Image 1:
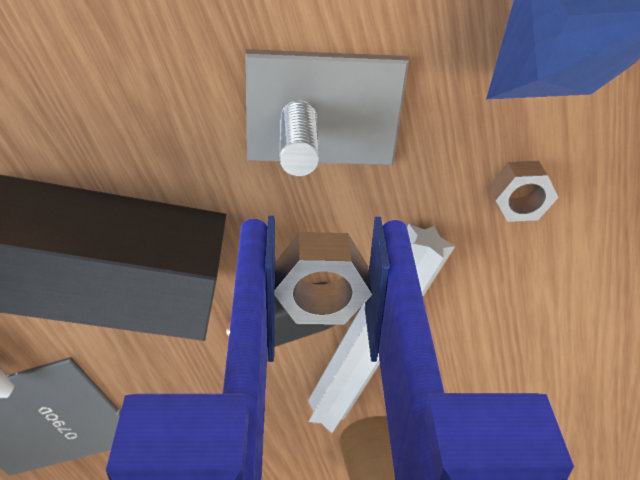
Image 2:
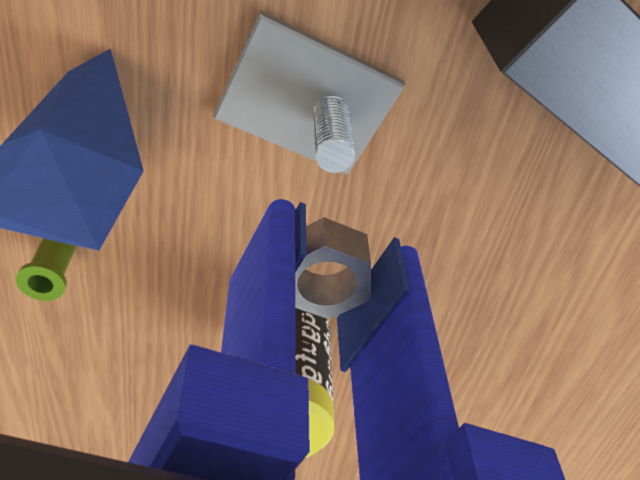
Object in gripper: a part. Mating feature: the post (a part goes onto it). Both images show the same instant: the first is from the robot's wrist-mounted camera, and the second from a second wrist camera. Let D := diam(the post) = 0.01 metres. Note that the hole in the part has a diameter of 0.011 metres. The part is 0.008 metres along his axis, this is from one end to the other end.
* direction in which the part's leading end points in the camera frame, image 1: [-0.03, -0.61, 0.79]
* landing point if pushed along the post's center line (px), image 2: (320, 149)
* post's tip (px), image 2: (335, 156)
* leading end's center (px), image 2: (325, 253)
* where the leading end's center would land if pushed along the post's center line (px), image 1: (316, 161)

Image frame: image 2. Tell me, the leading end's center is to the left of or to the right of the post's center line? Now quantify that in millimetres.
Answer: 3.4 mm left
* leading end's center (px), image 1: (321, 263)
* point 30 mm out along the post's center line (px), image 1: (299, 236)
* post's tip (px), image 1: (299, 160)
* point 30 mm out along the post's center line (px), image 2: (341, 234)

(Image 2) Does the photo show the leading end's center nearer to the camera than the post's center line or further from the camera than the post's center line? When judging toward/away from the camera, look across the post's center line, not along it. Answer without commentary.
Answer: nearer
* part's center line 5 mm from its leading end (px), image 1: (322, 281)
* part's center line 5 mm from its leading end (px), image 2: (326, 271)

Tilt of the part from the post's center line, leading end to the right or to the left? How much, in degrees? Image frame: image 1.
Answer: 0.0°
